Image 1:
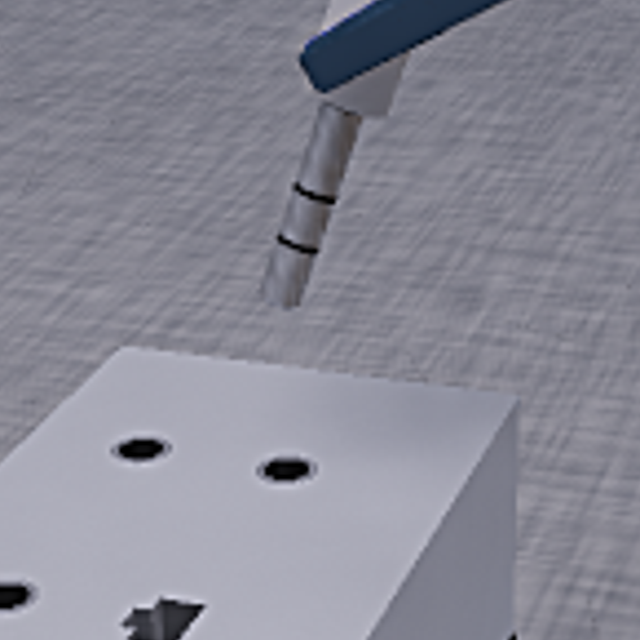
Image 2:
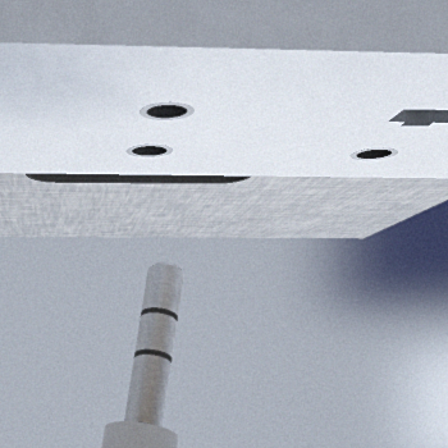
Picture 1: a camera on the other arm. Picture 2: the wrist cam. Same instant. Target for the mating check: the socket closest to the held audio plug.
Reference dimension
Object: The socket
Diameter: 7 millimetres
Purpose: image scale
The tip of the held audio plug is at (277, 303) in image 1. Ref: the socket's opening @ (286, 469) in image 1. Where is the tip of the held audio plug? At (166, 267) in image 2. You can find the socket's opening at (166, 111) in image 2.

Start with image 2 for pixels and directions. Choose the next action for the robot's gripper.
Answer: Tilt the held audio plug's back end 8° right and 19° away from the camera, pivoting on its tip. Then slide it straight in.
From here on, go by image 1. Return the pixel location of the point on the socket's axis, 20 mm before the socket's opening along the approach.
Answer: (281, 345)
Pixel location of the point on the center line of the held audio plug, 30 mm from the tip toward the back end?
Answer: (345, 100)
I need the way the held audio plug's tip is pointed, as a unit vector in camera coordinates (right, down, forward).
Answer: [-0.32, 0.81, 0.48]
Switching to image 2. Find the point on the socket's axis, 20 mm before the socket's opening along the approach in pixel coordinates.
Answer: (167, 230)
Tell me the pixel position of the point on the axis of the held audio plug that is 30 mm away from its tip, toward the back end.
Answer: (141, 433)
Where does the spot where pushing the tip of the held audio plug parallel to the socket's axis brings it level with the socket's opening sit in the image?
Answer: (166, 111)
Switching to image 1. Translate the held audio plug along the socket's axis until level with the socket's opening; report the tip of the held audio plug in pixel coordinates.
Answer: (285, 469)
